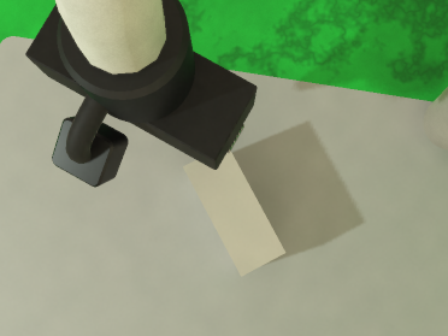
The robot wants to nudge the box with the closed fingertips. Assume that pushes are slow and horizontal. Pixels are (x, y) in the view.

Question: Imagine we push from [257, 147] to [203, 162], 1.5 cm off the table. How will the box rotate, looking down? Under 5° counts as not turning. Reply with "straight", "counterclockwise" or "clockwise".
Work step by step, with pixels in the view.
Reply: In the view, it goes mostly left.
The center of mass is at [233, 211].
The push's line passes above the center of mass.
Pushing left, above the center of mass, turns it counterclockwise.
Answer: counterclockwise
